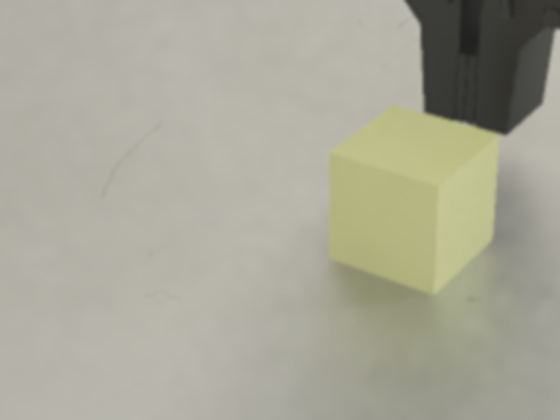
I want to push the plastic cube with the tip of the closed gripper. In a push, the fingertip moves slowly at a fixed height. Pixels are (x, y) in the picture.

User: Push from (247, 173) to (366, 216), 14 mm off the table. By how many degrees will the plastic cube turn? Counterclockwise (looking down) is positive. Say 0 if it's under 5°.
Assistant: 25
